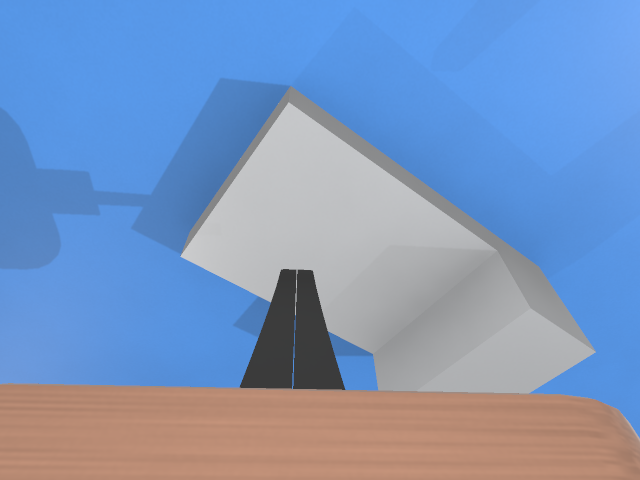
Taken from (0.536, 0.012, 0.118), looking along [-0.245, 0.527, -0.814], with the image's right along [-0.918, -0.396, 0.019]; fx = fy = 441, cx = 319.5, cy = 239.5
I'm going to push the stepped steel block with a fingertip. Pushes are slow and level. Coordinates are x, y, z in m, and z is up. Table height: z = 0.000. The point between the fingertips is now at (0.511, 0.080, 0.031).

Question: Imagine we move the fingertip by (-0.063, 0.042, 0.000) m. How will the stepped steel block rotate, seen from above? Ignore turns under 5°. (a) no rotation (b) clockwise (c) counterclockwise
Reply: c

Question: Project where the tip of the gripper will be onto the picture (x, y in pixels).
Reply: (423, 416)

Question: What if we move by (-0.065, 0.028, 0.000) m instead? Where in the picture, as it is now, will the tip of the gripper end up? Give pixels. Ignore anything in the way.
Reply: (449, 394)

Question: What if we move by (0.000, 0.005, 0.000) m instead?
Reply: (290, 288)
